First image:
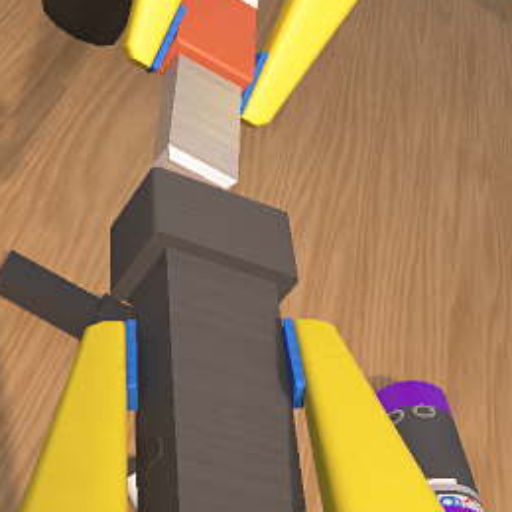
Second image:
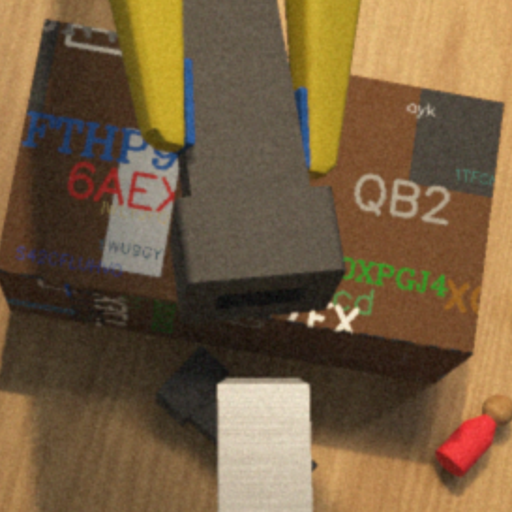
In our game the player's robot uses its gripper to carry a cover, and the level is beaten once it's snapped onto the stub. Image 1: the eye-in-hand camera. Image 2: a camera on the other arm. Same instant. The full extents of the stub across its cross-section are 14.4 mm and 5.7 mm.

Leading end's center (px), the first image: (198, 220)
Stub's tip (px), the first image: (194, 178)
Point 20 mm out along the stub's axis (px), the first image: (187, 257)
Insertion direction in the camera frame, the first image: [0.11, -0.64, 0.76]
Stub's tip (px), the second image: (262, 381)
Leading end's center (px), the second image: (260, 298)
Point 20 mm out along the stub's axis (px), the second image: (260, 266)
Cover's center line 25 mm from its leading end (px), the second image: (239, 160)
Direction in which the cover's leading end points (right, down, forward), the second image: [0.13, 0.96, -0.24]
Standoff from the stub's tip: 13.2 mm
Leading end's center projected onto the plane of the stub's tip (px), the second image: (261, 376)
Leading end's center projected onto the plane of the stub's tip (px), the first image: (202, 170)
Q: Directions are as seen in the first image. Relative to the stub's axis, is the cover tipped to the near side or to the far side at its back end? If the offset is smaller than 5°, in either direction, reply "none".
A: none
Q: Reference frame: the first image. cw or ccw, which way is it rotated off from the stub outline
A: ccw
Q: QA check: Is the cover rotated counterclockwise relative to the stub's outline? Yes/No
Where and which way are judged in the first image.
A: Yes
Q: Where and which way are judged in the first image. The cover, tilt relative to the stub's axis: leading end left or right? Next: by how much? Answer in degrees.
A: 6.3° left
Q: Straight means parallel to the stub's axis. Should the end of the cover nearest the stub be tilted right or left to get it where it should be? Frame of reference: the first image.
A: right
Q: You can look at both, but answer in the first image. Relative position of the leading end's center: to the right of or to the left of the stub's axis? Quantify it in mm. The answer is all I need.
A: 1.3 mm right
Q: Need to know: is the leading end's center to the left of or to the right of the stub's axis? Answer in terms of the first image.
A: Right
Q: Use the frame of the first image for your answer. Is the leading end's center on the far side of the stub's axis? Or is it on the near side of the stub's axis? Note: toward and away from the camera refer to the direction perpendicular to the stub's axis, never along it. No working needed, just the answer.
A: Near side
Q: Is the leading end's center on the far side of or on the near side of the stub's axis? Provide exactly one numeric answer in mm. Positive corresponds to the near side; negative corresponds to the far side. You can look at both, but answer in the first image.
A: 2.1
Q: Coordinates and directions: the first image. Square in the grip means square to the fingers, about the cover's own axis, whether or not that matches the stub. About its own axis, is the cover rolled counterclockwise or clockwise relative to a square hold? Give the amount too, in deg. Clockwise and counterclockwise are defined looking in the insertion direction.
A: 26.7° clockwise
